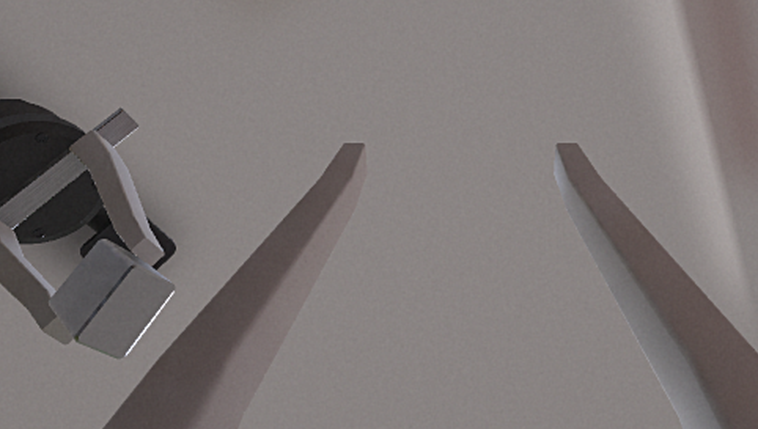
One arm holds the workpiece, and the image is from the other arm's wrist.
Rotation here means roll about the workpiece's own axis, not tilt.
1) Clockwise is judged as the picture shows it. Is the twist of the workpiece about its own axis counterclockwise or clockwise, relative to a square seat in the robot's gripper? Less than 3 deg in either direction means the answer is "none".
counterclockwise

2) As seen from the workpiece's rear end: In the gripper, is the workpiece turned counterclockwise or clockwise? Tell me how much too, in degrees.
clockwise, 9 deg
